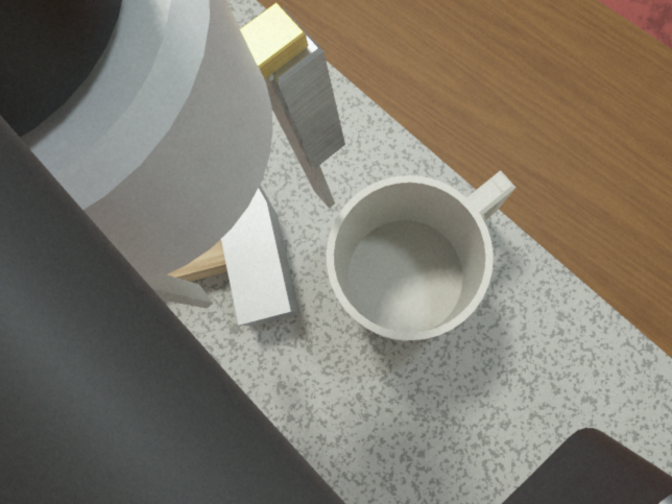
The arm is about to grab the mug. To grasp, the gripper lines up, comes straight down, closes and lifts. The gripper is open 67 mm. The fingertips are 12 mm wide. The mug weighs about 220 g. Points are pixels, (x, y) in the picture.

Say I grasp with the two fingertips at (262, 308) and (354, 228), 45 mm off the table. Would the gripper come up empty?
Yes
